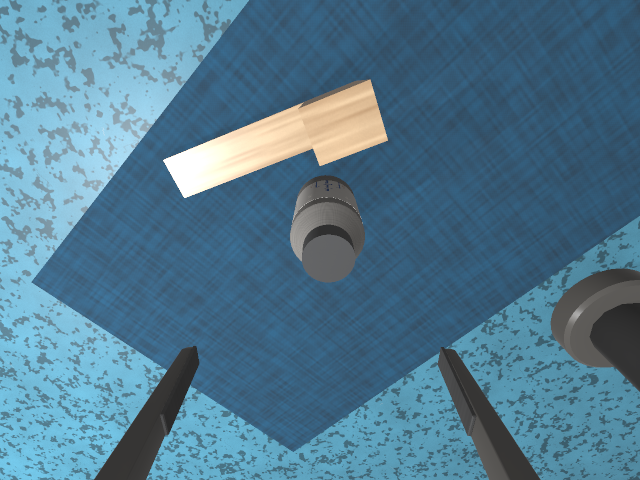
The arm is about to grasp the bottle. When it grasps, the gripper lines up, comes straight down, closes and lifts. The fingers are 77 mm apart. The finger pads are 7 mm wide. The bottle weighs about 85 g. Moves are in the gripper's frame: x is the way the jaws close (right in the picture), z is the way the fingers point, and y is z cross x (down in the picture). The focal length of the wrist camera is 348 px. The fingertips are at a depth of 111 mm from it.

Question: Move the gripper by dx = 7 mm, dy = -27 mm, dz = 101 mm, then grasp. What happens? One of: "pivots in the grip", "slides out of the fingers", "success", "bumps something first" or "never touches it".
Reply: never touches it
